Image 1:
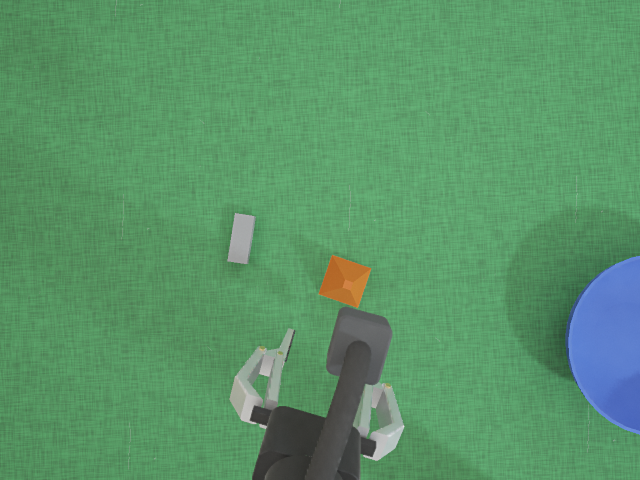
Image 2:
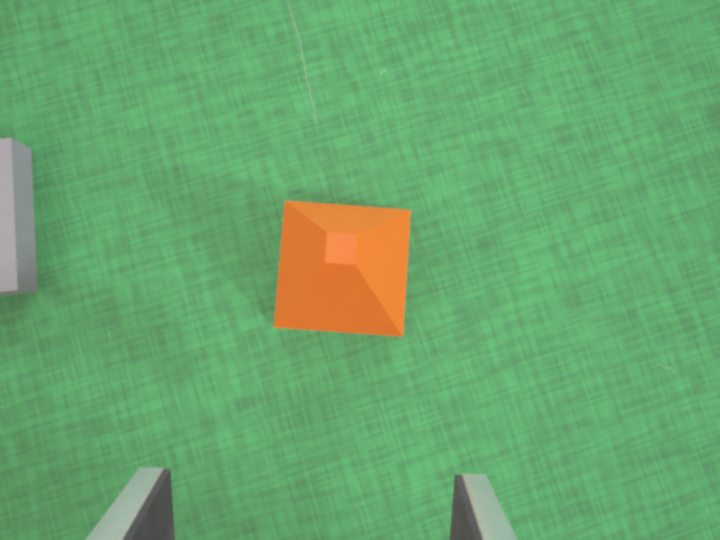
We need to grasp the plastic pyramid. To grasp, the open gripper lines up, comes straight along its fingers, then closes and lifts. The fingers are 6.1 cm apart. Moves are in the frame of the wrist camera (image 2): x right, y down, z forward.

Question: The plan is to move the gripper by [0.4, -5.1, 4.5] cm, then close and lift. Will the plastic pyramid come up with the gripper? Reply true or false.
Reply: true

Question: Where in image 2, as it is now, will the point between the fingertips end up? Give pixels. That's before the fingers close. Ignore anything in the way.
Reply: [340, 275]

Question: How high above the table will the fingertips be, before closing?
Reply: 1.9 cm
